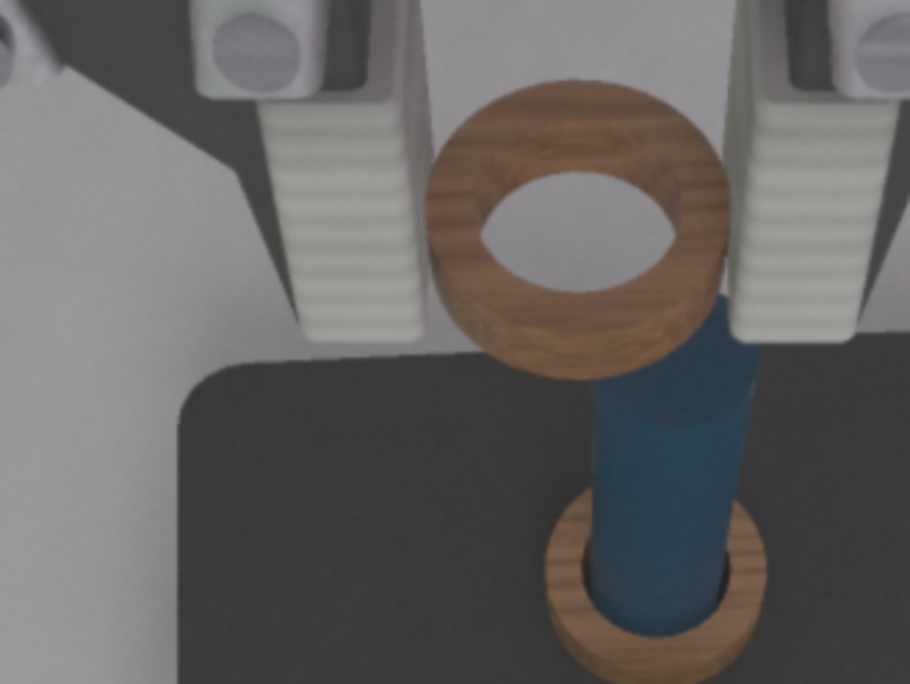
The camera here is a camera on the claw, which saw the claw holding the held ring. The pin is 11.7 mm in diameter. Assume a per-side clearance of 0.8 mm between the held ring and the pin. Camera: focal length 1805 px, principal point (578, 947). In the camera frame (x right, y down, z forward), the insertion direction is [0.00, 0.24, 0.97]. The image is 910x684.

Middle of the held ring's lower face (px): (578, 255)
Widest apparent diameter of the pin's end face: 165 px
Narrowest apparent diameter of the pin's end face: 146 px
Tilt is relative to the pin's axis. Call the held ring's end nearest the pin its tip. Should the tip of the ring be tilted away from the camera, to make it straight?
Yes
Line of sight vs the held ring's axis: 38.6°
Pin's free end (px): (676, 353)
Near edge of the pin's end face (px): (673, 427)
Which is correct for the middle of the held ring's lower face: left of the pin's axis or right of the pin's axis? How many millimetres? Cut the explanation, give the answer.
Left, 7.0 mm
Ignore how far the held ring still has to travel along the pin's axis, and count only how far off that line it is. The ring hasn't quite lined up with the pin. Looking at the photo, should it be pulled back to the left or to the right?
It should be pulled back to the right.
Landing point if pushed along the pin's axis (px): (578, 327)
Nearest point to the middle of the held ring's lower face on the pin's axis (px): (683, 282)
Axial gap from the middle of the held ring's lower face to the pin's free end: 8.4 mm
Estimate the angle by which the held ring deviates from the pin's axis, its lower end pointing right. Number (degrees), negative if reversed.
0.2
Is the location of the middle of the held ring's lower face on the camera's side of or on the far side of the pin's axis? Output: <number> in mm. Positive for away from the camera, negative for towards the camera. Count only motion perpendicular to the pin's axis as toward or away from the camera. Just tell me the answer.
1.7
